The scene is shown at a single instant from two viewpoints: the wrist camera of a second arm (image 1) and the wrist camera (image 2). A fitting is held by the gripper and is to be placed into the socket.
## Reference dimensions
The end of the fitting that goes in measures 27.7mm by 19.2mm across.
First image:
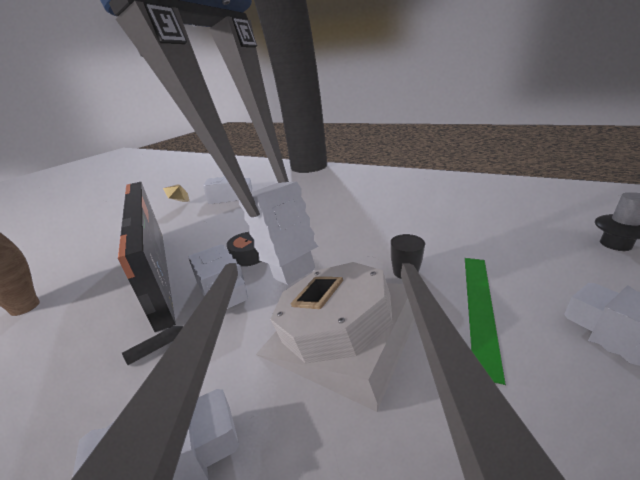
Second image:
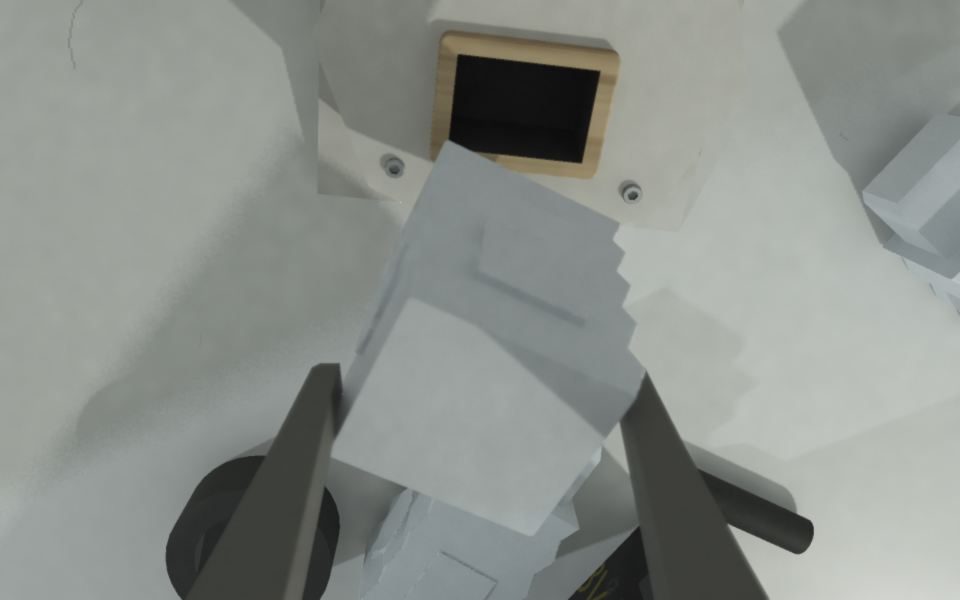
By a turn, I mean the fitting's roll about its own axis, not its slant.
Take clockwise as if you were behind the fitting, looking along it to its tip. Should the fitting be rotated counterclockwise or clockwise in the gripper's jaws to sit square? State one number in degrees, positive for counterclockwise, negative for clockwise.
25.4
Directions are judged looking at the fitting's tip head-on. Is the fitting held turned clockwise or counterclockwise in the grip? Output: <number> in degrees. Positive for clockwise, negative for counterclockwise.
-25.4
